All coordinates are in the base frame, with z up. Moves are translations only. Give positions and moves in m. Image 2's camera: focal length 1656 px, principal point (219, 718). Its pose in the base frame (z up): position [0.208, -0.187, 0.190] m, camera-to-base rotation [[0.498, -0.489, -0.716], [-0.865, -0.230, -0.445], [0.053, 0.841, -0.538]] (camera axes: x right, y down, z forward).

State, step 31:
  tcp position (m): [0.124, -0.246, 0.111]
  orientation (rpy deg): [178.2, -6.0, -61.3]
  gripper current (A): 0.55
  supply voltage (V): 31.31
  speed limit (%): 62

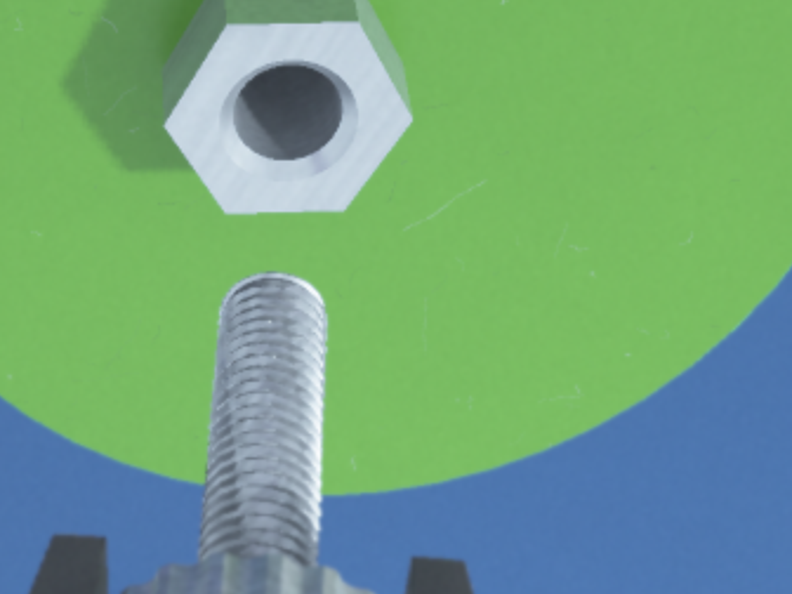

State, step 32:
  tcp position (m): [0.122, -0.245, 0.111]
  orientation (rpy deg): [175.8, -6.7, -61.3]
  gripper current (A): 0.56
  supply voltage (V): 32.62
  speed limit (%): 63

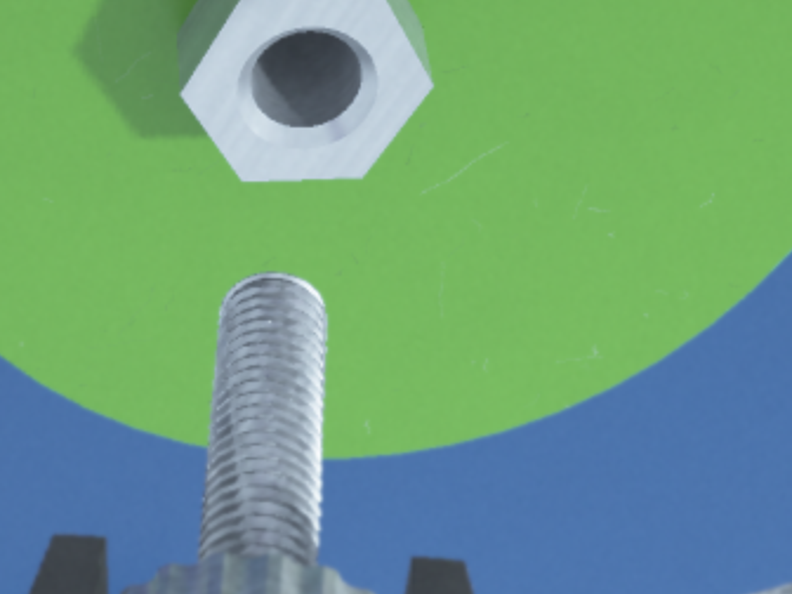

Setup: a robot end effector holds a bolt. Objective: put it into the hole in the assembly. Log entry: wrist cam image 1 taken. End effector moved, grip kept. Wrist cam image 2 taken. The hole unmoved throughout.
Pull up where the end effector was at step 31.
[0.124, -0.246, 0.111]
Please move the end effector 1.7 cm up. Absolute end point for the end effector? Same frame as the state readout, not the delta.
[0.122, -0.245, 0.128]
